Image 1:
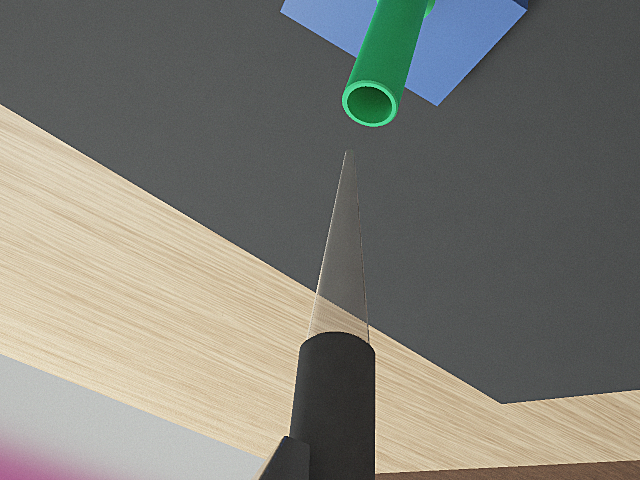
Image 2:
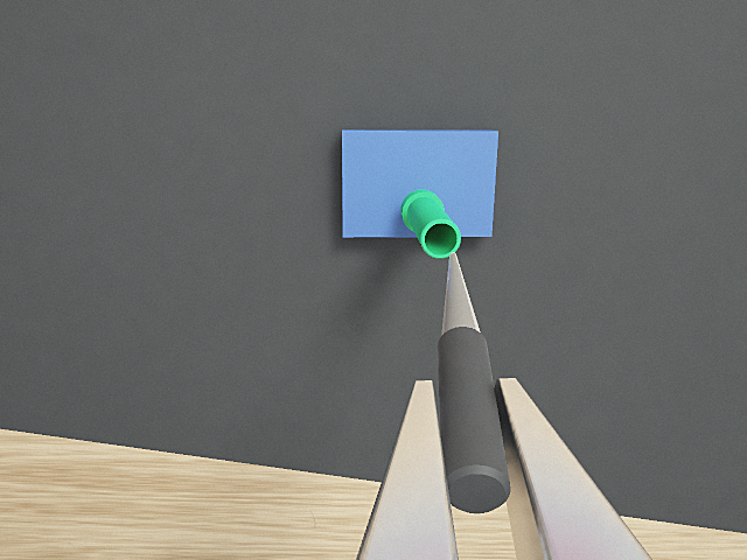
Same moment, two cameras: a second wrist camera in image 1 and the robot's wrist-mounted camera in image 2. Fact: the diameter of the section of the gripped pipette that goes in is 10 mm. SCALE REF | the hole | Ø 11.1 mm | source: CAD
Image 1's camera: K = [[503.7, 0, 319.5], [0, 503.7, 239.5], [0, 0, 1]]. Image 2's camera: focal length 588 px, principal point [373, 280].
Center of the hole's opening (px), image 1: [369, 105]
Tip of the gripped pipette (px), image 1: [349, 152]
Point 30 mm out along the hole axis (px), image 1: [338, 198]
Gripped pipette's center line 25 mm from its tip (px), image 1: [344, 235]
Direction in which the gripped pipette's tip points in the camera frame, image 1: [0.08, -0.73, 0.68]
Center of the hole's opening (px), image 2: [440, 239]
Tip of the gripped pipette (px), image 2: [452, 254]
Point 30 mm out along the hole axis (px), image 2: [456, 261]
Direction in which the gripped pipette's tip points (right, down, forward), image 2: [0.07, -0.48, 0.88]
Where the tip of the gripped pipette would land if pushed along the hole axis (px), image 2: [444, 241]
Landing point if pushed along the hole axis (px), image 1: [367, 100]
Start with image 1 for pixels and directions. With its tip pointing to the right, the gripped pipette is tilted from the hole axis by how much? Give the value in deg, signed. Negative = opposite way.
-9
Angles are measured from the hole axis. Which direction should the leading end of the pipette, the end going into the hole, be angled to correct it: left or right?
right
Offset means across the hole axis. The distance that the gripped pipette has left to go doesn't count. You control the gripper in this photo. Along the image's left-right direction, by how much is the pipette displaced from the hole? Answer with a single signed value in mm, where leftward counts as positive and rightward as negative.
+1 mm
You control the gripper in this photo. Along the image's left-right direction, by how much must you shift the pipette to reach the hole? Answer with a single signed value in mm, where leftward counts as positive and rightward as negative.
-1 mm
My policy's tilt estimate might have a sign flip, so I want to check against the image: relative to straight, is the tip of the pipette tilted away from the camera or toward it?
The tip is tilted away from the camera.
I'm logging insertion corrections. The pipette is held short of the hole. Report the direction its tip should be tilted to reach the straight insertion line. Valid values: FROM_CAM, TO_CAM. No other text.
TO_CAM
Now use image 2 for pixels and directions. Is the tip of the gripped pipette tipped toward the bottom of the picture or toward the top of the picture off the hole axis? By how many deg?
12° up
